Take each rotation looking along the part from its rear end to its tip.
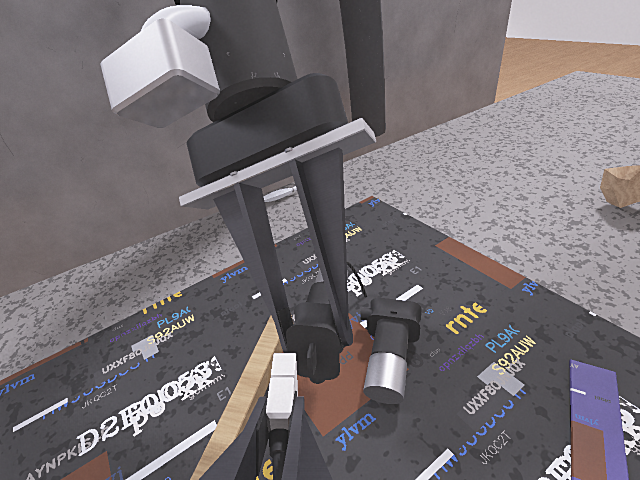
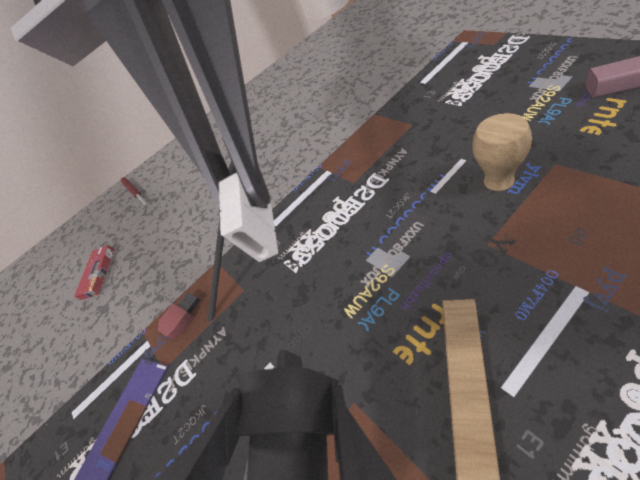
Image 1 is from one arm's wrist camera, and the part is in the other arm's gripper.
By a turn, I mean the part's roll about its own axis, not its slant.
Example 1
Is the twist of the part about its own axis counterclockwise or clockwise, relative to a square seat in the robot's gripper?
counterclockwise
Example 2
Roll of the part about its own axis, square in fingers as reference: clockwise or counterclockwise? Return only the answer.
counterclockwise
